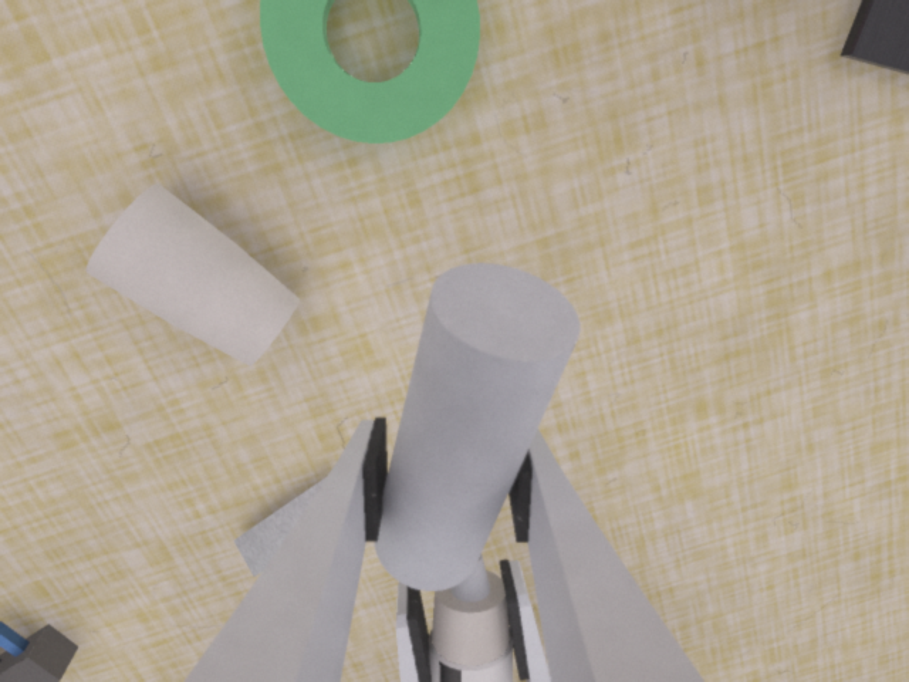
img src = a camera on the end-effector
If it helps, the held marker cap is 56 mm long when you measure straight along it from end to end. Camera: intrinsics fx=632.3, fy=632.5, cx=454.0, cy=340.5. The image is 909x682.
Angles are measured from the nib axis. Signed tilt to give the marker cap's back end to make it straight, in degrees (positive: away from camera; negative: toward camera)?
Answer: +26°
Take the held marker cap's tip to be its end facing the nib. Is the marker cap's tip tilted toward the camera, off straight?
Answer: No.
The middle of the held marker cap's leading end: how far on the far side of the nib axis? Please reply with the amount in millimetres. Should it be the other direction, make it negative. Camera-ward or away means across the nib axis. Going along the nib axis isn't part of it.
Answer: -3
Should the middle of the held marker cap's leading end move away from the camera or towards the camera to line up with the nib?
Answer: away
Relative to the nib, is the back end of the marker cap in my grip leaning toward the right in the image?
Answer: Yes
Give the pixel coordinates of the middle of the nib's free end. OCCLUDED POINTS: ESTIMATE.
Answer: x=470, y=556
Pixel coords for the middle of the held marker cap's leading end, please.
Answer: x=427, y=540
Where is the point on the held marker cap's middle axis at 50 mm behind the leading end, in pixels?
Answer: x=494, y=343
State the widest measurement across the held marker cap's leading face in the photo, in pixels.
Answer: 108 px
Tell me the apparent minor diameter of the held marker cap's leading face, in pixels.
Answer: 94 px
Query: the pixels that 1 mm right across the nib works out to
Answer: 5.1
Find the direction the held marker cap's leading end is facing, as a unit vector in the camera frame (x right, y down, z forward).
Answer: [-0.21, 0.74, 0.64]
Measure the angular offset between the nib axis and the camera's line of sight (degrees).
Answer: 57°
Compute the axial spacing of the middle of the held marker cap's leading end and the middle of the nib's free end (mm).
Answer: 6 mm
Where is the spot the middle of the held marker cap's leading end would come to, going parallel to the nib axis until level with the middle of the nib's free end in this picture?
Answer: x=427, y=566
